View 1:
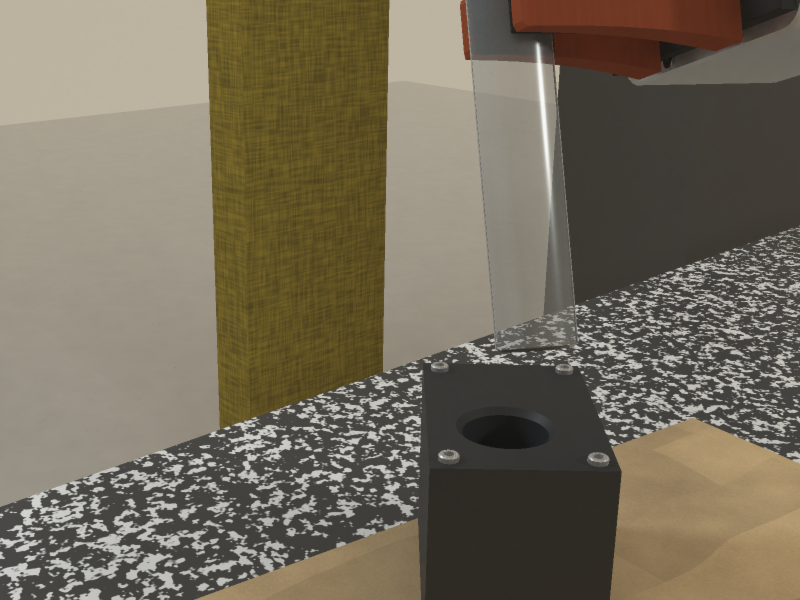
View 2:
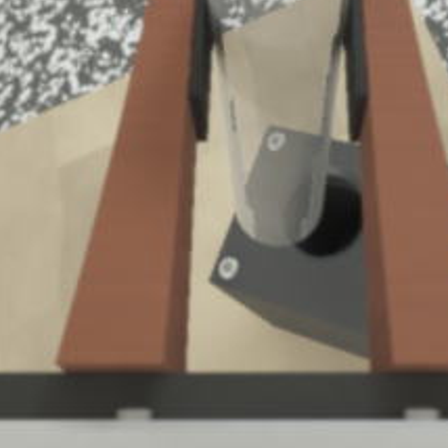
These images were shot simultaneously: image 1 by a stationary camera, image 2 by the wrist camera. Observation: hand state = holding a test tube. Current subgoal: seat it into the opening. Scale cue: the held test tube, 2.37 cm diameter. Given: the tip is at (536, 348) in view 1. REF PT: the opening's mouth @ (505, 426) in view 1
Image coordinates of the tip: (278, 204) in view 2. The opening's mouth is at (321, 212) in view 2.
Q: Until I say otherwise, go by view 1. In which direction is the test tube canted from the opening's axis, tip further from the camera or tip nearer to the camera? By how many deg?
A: Nearer, 17 deg

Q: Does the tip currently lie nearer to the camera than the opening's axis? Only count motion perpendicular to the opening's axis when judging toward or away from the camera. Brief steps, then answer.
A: View 1: tip at (536, 348), opening at (505, 426)
View 2: tip at (278, 204), opening at (321, 212)
Let g be the gap along the axis, d the offset away from view 1's camera, and s the offset to the right in view 1
s ≈ 7.6 mm
In view 1 it looks 22.8 mm out along the axis: 0.91 g + 0.42 d - 0.01 s = 22.8
In view 2 it looks 9.3 mm out along the axis: 0.43 g - 0.82 d - 0.37 s = 9.3
Solving: g = 25.7 mm, d = -1.3 mm
Final answer: Yes

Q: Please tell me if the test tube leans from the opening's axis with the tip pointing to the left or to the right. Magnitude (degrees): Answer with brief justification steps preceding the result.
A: Tip at (536, 348)
50 mm back along its center line: (522, 175)
If it were straight, that would be at (547, 177)
The difference has a component of 25.9 px to the left
At about 3.6 px/mm, that's 25.9 / 3.6 = 7.2 mm
Its top leans asin(7.2 / 50) = 8° that way, so its tip points to the right
Final answer: Right, 8 deg
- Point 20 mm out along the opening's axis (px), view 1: (509, 364)
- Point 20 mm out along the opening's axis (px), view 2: (301, 188)
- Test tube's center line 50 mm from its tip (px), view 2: (278, 125)
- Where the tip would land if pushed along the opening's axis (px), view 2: (306, 233)
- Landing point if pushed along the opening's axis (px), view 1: (531, 430)

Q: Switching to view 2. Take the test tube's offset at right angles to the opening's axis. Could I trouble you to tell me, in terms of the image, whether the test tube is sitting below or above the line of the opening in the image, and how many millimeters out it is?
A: Below, 6.0 mm

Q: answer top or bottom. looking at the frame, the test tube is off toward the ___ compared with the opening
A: bottom

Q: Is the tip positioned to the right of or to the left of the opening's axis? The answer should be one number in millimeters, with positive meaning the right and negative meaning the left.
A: -4.9

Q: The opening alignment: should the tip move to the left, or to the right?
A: Right
